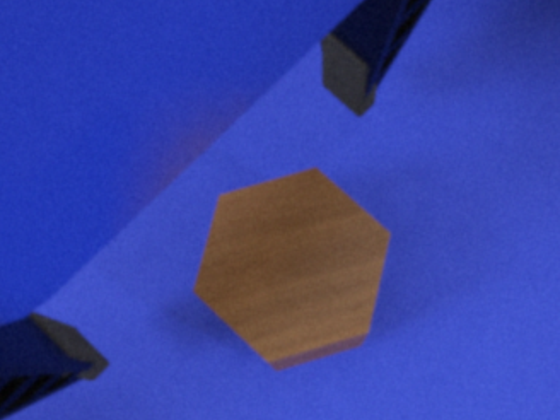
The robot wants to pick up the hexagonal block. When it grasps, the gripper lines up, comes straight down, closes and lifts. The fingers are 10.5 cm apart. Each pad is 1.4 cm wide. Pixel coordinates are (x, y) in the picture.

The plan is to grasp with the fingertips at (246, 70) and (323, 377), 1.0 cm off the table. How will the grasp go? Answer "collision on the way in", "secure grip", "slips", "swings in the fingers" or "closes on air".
secure grip
